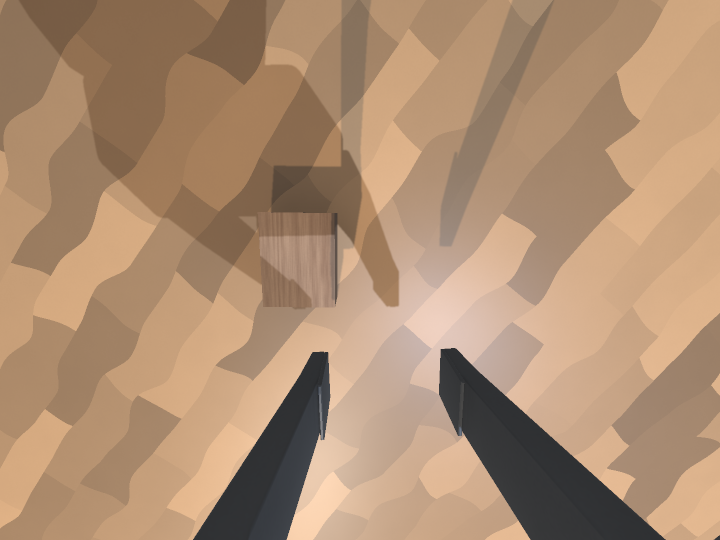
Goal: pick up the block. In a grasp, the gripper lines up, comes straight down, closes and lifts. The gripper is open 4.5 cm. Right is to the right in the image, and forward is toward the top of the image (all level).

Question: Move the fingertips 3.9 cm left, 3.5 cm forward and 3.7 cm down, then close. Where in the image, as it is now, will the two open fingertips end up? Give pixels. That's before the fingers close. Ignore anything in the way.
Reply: [258, 272] and [346, 270]

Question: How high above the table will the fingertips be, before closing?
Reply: 1.3 cm

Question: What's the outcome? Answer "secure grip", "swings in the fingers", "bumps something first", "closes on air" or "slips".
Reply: secure grip

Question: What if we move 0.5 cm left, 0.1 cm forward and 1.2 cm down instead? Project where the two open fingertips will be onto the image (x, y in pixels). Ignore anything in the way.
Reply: [321, 358] and [421, 355]

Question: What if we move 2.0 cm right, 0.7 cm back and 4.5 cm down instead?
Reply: [372, 341] and [451, 339]

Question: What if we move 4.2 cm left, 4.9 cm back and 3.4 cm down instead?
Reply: [262, 420] and [342, 418]

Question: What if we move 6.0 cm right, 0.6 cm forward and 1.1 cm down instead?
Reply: [466, 347] and [566, 345]

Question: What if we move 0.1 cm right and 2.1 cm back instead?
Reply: [332, 420] and [439, 417]

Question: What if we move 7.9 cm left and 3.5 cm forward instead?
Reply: [117, 292] and [236, 289]
